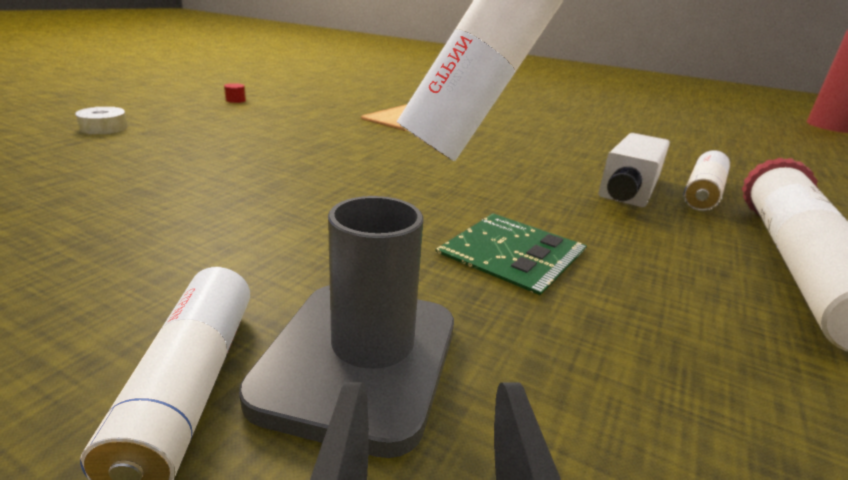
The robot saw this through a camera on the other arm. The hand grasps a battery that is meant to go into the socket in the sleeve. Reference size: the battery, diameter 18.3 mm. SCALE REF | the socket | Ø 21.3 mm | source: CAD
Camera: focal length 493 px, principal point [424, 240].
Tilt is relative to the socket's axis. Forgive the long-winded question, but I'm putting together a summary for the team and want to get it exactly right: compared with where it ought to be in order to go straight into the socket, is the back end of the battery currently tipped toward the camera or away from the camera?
Away
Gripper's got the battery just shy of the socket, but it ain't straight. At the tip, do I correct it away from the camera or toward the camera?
Away
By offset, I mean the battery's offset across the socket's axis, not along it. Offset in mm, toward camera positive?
-10.3 mm
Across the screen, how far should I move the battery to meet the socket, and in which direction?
11.8 mm to the left
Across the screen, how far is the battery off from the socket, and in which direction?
11.8 mm to the right
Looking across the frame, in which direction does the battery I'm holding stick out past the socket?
To the right.
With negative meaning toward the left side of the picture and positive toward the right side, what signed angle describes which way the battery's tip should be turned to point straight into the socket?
+30°
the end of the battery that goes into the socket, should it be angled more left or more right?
right
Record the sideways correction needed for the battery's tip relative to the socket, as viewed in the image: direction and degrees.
Right, 30°
